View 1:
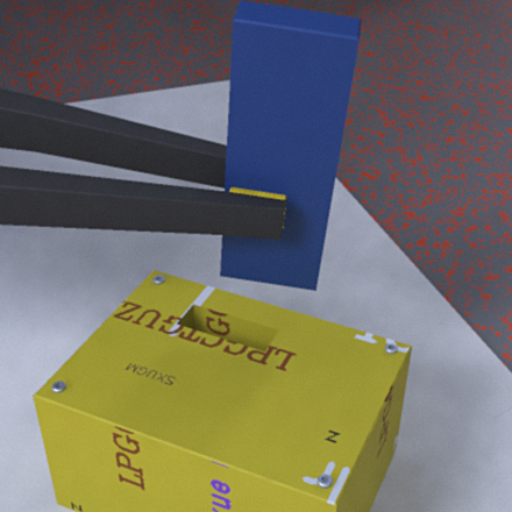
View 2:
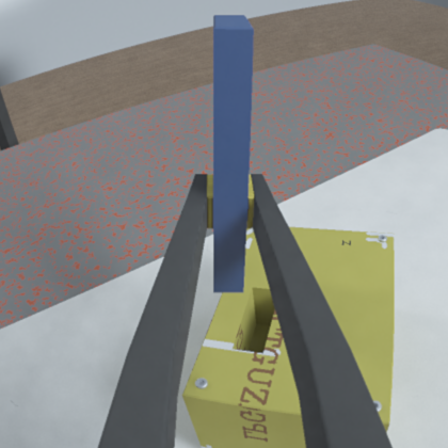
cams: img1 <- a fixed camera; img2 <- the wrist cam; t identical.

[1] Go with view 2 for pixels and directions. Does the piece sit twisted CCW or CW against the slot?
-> It sits twisted 17° CCW.

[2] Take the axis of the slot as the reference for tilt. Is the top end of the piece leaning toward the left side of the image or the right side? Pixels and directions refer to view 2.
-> Right side

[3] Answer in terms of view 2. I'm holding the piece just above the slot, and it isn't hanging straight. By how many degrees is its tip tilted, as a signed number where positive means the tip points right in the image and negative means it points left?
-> -8°

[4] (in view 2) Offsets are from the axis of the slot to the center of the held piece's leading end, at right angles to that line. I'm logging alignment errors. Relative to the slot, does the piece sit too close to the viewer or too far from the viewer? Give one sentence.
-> It sits too far from the viewer.

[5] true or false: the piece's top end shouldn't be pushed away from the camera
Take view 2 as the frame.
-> true

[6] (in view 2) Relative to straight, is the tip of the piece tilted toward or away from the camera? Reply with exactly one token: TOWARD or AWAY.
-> TOWARD
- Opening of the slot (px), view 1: (228, 327)
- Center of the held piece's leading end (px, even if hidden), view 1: (270, 273)
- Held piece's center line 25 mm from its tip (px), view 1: (276, 215)
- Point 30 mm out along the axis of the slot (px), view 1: (226, 252)
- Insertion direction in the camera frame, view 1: [-0.03, 0.79, 0.61]
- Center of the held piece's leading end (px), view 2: (227, 267)
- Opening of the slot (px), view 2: (257, 318)
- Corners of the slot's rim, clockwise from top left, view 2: (252, 287), (280, 290), (263, 353), (231, 349)
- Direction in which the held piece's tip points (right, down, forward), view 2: [0.00, 0.87, 0.49]
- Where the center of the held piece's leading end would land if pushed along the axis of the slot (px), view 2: (232, 297)
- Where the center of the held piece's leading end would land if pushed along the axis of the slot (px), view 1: (269, 312)
